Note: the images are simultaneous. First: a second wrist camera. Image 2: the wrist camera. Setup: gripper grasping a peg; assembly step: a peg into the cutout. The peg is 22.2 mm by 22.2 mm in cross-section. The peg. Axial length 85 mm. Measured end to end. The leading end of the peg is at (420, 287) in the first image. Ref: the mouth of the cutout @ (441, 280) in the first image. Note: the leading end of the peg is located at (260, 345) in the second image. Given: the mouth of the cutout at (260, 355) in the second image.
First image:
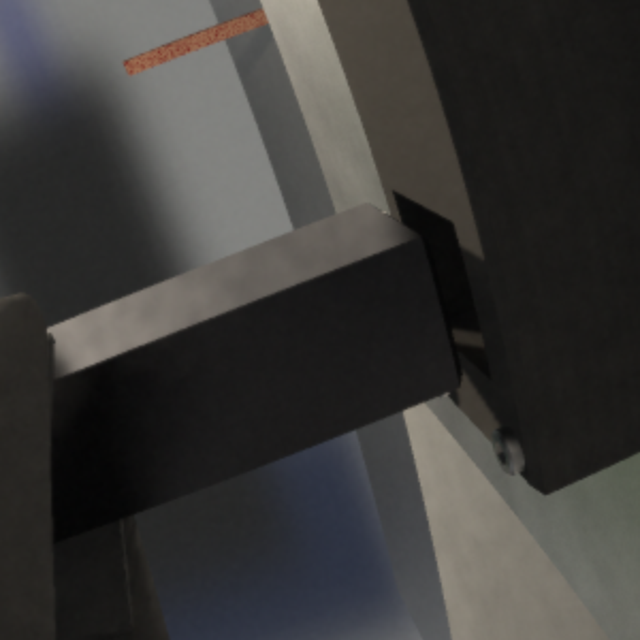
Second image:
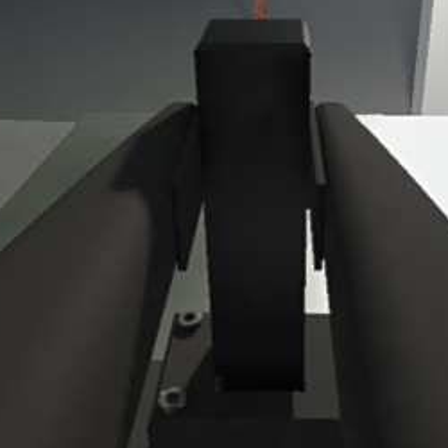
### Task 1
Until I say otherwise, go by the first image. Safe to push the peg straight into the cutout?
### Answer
Yes. It's lined up and straight, so slide it straight in.
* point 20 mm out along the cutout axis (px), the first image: (313, 330)
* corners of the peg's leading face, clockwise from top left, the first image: (378, 208), (428, 239), (462, 373), (412, 326)
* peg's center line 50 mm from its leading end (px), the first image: (93, 415)
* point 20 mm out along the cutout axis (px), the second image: (259, 296)
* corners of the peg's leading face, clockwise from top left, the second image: (226, 319), (296, 319), (298, 375), (219, 375)
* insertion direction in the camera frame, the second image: [0.00, 0.91, 0.41]
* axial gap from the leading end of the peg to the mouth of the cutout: 3.3 mm
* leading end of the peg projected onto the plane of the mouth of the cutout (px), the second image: (260, 354)
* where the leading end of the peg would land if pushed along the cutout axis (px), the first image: (440, 279)
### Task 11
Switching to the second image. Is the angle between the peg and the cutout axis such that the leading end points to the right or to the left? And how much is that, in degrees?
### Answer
left, 0.1°
